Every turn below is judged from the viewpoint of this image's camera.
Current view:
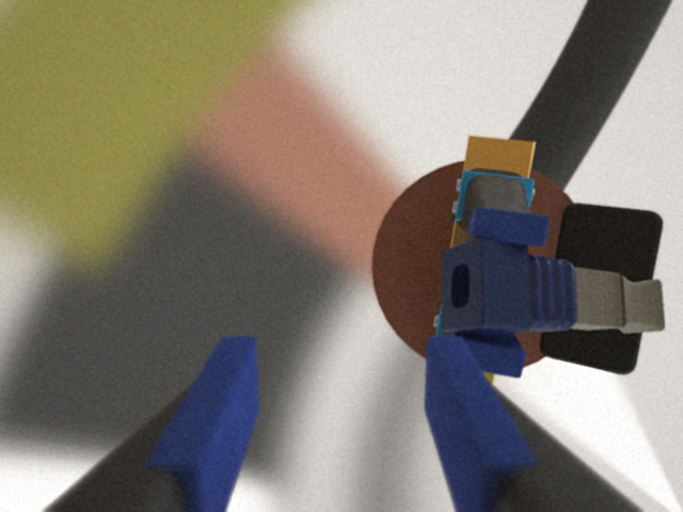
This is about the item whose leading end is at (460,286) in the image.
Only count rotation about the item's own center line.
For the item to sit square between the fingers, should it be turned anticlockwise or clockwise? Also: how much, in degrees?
Clockwise, 17°
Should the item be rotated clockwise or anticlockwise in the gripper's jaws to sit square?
Clockwise
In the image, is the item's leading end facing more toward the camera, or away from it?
Toward
